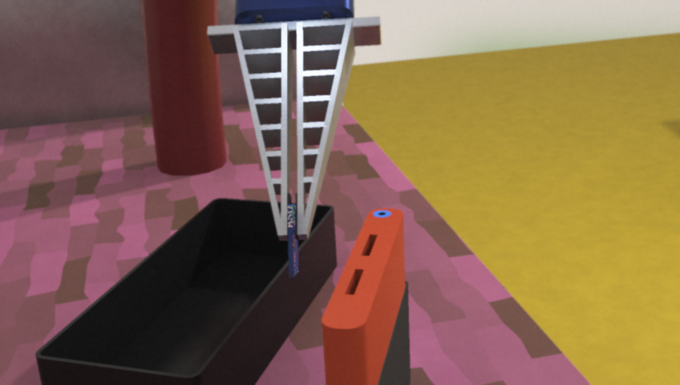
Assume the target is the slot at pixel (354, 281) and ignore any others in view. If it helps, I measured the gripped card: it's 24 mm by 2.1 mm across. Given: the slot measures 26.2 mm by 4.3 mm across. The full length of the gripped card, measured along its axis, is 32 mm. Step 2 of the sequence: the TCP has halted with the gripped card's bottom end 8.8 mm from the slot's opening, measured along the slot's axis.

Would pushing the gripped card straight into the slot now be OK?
Not yet. Swing the gripped card's back end 2.5° left and 19.8° to the near side, pivoting on its bottom. Turn it 9.7° clockwise, as seen from its back end. Shift the gripped card 27.9 mm right and 6.6 mm to the far side. Then slide it straight in.
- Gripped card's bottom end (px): (293, 274)
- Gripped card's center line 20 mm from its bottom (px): (293, 230)
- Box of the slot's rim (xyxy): [344, 269, 364, 294]
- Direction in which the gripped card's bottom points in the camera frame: [0.02, 1.00, 0.02]
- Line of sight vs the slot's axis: 63.2°
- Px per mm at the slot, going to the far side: 1.0
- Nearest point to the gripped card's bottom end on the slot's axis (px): (353, 264)
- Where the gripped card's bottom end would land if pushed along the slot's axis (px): (295, 291)
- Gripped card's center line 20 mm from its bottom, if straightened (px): (290, 234)
